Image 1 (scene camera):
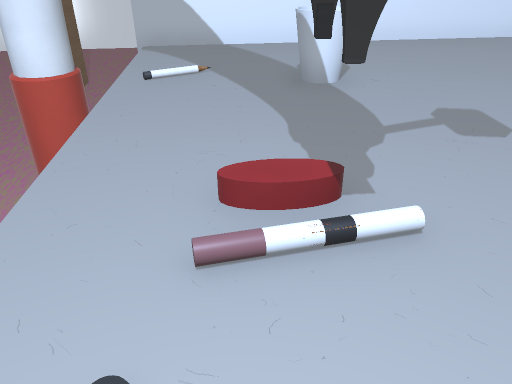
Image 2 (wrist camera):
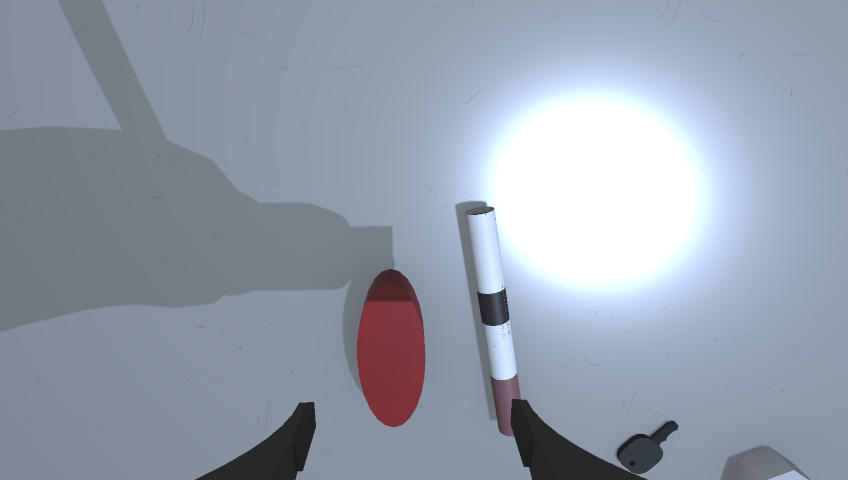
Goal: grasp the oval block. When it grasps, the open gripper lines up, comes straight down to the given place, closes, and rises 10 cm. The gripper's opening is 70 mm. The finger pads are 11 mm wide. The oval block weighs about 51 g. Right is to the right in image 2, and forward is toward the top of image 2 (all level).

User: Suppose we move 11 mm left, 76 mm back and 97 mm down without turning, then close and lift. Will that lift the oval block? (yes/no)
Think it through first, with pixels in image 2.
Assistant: Open fingertips: (338, 414) and (453, 413)
Their height above the table: 7 mm
Way in: clear.
The fingers overlap it by 15 mm from their tips.
They only catch its edge, so the first finger pushes it aside.
Answer: no

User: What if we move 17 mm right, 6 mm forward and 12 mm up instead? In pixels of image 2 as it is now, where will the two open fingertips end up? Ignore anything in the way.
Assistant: (357, 421) and (568, 417)

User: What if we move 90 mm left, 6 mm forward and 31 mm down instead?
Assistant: (110, 355) and (280, 353)
